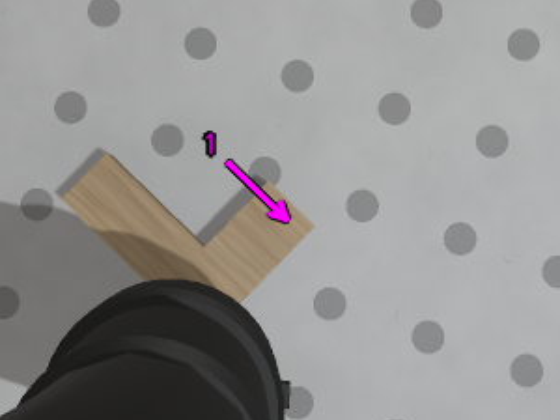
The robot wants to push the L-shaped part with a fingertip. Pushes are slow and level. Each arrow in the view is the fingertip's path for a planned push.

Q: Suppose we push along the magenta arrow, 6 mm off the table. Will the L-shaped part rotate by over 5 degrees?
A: Yes.
